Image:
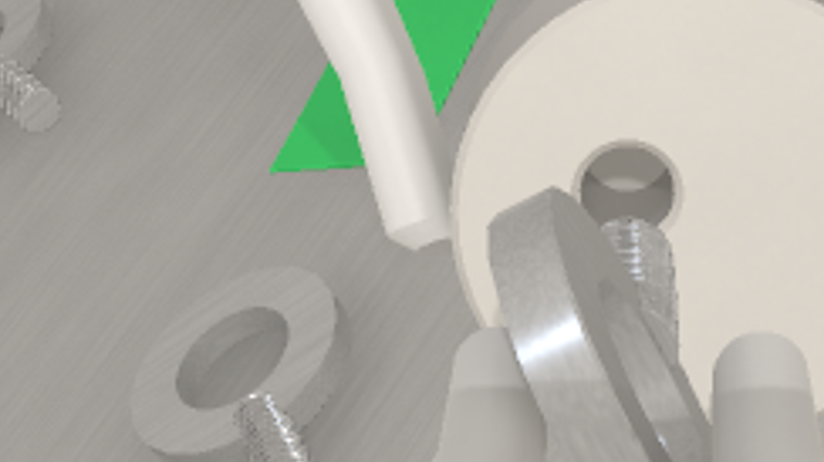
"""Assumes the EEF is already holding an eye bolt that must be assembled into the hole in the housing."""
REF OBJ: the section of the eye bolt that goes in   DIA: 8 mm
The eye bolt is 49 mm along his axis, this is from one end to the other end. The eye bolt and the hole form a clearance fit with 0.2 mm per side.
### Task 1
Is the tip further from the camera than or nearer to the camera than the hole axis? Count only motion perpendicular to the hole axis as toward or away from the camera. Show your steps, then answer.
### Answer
Tip at [627, 260], hole at [627, 194]
Gap along the axis ≈ 10.9 mm
Pushed straight in, it lands at [627, 222]
Its miss has a component of 28.5 px further from the camera
Scale that way ≈ 10.78 px/mm
Offset = 28.5 / 10.78 = 2.6 mm
Answer: further
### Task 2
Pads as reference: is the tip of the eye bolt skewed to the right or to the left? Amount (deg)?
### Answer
0 degrees
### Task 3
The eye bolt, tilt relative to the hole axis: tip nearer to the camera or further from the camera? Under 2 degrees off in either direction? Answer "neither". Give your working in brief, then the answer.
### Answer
Tip at [627, 260]
30 mm back along its center line: [627, 389]
If it were straight, that would be at [628, 387]
The difference has a component of 1.5 px further from the camera
At about 13.08 px/mm, that's 1.5 / 13.08 = 0.1 mm
Its back end leans asin(0.1 / 30) = 0° that way
Answer: neither
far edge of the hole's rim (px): [627, 239]
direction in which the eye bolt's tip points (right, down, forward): [0.01, -0.25, 0.97]
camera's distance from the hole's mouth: 20.4 cm
